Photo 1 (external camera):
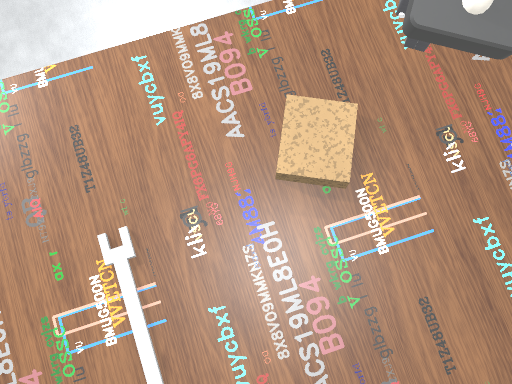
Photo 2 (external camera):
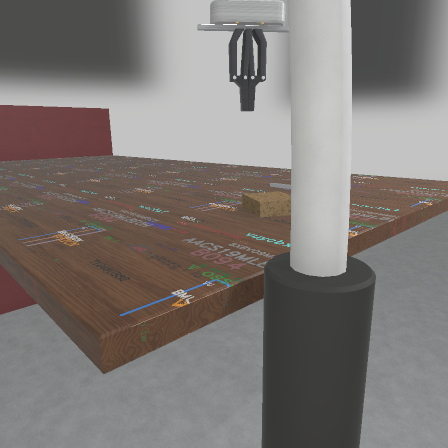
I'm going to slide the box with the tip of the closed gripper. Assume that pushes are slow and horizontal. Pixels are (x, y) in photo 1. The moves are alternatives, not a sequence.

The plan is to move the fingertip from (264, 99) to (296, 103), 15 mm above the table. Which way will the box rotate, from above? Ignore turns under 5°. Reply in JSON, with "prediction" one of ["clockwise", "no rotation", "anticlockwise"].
{"prediction": "clockwise"}

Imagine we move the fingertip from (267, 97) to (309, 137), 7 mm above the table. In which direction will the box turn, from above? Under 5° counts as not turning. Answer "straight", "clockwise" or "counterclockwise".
clockwise

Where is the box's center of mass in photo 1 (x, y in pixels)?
(316, 141)

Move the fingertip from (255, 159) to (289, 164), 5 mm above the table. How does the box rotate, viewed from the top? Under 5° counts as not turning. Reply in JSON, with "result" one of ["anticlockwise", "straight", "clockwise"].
{"result": "anticlockwise"}

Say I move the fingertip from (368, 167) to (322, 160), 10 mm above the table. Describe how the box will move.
It slides, and turns clockwise by about 20° (seen from above).

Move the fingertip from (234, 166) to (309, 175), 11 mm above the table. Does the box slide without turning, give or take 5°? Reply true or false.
false

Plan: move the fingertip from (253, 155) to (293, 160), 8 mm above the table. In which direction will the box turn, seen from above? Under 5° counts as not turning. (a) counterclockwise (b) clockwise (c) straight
a

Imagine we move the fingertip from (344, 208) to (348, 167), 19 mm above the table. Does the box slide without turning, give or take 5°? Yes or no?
No

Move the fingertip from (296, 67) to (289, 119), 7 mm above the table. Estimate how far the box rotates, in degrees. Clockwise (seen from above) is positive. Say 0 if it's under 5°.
-17

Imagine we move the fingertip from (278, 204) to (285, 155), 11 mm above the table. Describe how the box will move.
It slides, and turns clockwise by about 20° (seen from above).
